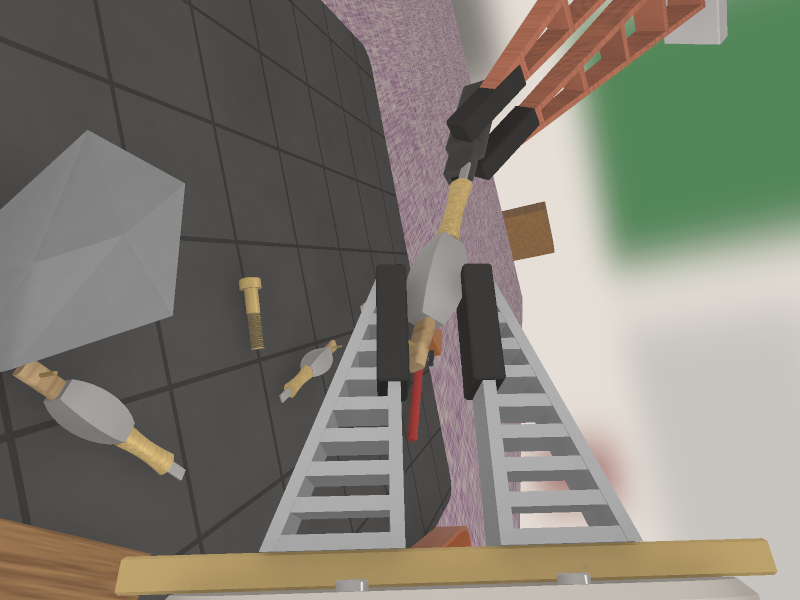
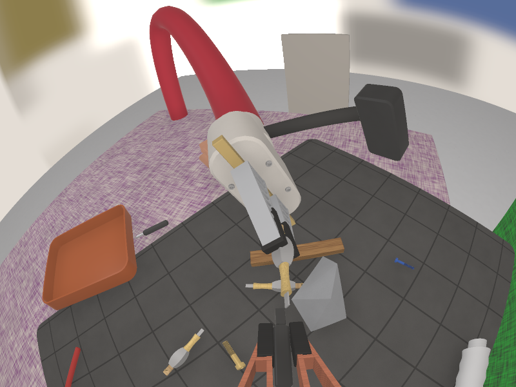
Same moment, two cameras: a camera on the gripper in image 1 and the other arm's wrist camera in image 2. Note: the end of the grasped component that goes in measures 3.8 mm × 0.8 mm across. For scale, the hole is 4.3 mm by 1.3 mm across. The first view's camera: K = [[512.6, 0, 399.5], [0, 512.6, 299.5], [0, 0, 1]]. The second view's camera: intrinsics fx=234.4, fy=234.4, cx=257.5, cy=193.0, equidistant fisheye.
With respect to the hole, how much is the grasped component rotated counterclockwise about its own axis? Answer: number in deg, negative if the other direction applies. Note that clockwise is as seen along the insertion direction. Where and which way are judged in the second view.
+28

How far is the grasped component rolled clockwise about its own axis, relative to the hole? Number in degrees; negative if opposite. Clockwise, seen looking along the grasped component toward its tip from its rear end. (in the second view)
-28

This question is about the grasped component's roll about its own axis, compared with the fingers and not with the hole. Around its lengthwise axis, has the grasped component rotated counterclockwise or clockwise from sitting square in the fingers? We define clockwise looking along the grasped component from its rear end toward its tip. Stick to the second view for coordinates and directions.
Clockwise

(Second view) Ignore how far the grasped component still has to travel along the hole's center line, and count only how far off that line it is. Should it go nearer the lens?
No

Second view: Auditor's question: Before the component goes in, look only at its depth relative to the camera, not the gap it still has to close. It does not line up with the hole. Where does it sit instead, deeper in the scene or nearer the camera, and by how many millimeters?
Nearer the camera, 4 mm
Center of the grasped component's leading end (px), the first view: (466, 166)
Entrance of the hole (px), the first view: (457, 178)
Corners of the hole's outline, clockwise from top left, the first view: (450, 177), (464, 174), (465, 178), (452, 181)
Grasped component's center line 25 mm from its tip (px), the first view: (448, 232)
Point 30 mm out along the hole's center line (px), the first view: (437, 258)
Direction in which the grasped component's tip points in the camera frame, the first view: [0.24, -0.81, 0.53]
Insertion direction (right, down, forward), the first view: [0.24, -0.81, 0.53]
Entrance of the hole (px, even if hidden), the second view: (279, 311)
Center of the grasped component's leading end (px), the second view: (287, 306)
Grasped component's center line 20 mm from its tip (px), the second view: (284, 276)
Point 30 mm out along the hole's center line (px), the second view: (277, 268)
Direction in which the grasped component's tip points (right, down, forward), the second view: [-0.01, 0.53, -0.85]
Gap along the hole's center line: 0 mm
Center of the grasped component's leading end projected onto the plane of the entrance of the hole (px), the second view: (287, 307)
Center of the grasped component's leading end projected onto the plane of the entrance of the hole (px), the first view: (466, 165)

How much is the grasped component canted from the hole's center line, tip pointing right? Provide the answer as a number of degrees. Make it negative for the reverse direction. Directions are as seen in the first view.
0

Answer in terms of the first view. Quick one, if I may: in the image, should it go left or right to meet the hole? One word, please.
left

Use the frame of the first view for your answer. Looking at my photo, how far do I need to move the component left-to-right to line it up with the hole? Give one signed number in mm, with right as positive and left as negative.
-1 mm
